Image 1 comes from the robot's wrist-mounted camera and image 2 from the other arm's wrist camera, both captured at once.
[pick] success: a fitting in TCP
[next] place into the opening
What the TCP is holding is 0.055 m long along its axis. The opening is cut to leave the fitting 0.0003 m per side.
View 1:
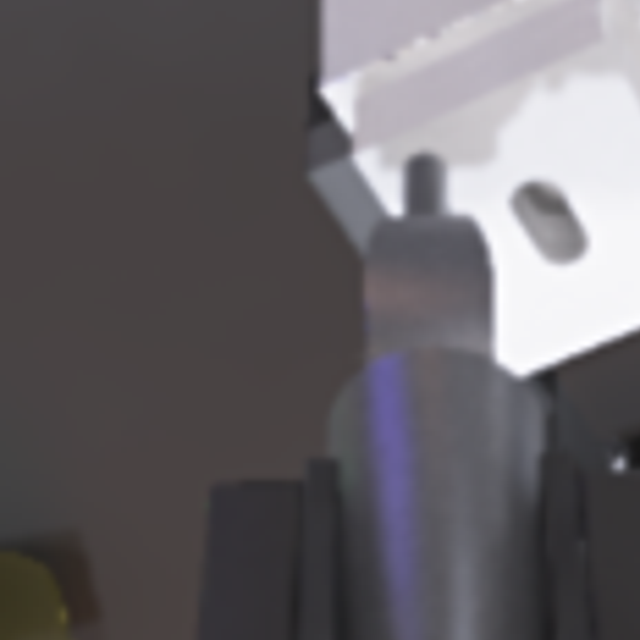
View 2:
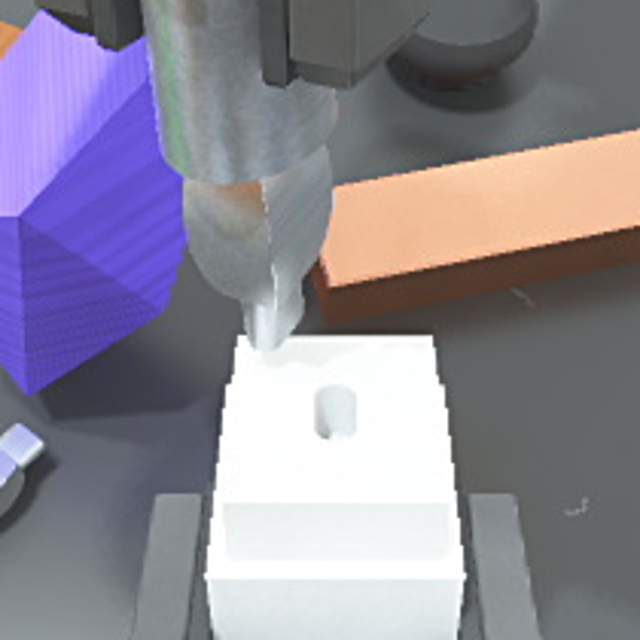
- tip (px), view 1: [425, 191]
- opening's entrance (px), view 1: [550, 223]
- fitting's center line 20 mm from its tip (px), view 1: [436, 449]
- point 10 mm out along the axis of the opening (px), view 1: [561, 324]
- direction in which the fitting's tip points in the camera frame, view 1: [-0.04, -0.79, 0.61]
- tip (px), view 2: [276, 327]
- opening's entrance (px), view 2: [335, 412]
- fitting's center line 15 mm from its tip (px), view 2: [255, 172]
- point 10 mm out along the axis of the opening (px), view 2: [335, 306]
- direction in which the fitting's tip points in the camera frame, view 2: [0.06, 0.61, 0.79]
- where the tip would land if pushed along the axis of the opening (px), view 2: [277, 354]
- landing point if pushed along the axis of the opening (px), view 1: [424, 165]
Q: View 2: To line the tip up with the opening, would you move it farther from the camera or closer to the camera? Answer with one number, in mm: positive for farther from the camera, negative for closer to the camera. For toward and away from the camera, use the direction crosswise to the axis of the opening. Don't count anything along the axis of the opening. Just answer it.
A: -8
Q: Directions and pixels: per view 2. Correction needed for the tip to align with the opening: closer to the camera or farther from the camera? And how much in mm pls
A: 8 mm closer
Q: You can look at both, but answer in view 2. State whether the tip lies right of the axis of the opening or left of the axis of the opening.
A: left
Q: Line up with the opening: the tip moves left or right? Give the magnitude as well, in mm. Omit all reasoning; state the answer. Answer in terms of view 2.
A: 5 mm right
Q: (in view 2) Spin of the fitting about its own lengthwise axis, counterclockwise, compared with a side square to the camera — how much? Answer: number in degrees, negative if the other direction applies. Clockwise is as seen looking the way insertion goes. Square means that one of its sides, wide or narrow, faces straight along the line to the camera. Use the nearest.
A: -34
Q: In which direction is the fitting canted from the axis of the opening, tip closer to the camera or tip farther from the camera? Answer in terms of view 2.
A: farther
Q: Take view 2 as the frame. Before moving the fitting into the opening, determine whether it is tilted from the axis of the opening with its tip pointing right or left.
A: right
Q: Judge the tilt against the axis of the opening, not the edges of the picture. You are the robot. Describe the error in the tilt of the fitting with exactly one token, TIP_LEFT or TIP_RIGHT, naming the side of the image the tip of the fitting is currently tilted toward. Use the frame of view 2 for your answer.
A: TIP_RIGHT
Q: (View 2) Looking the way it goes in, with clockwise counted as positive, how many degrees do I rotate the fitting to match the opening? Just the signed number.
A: -27
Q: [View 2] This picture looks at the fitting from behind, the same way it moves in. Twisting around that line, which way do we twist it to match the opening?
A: Counterclockwise.
